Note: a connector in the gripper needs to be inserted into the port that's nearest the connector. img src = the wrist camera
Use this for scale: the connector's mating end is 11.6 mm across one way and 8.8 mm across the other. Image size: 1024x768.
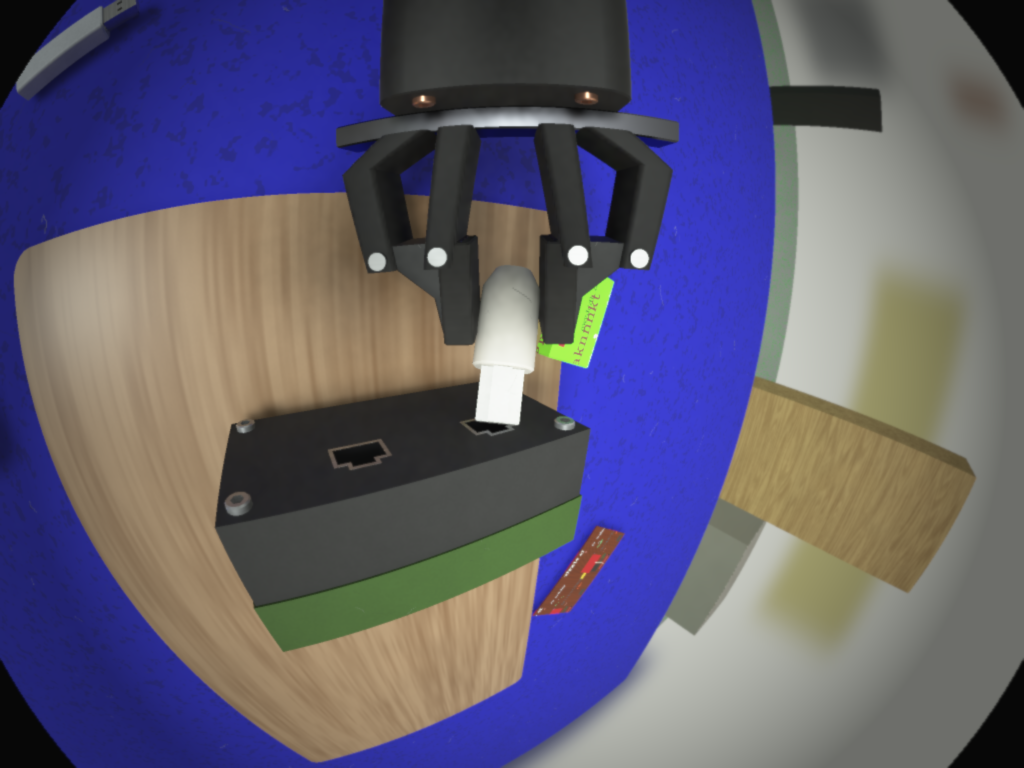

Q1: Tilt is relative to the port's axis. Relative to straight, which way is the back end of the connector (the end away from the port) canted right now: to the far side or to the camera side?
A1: Far side

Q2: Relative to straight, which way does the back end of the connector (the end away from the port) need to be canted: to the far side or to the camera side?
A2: Camera side

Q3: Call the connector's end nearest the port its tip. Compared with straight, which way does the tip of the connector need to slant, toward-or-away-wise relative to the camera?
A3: Away from the camera

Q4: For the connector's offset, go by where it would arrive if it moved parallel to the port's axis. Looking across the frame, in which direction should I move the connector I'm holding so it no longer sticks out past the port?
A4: To the left.

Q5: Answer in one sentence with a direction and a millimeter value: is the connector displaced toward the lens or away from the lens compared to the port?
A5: It is displaced 3.3 mm toward the lens.

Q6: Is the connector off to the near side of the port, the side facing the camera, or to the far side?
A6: near

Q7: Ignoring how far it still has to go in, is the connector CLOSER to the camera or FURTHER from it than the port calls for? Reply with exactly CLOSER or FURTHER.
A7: CLOSER

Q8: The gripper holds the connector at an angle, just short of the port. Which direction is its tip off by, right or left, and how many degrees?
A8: Left, 4 degrees

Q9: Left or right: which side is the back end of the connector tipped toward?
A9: Right

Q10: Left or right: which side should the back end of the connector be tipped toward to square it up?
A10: Left
